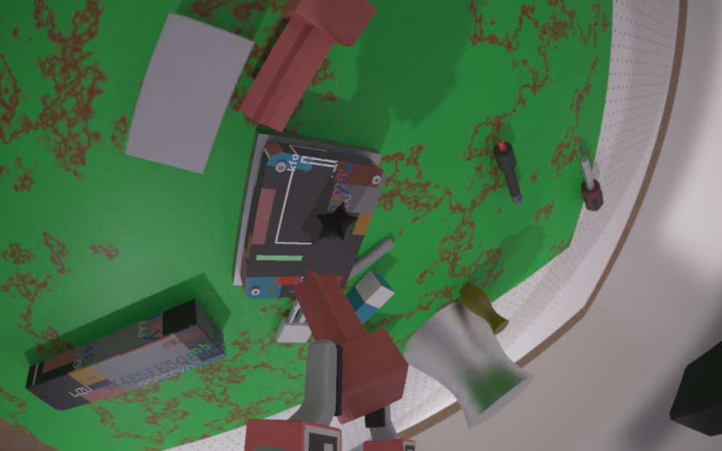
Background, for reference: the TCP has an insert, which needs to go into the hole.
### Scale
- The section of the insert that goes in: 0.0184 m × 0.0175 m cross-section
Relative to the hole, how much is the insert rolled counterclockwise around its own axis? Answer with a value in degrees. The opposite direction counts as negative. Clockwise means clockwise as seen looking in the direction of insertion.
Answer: 21.8

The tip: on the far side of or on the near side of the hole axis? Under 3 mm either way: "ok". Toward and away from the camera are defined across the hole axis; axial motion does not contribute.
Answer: far side

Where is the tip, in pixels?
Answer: (313, 284)

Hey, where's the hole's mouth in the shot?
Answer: (336, 223)

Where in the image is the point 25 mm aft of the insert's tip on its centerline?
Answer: (335, 328)

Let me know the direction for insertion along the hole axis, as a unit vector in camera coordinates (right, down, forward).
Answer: [-0.41, -0.52, 0.75]

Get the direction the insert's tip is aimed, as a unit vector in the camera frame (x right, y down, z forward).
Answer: [-0.41, -0.52, 0.75]

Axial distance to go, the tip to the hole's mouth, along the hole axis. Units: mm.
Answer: 17.2 mm

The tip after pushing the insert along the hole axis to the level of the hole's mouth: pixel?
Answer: (301, 260)

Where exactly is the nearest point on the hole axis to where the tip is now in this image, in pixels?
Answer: (351, 245)

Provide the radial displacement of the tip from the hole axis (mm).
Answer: 24.1
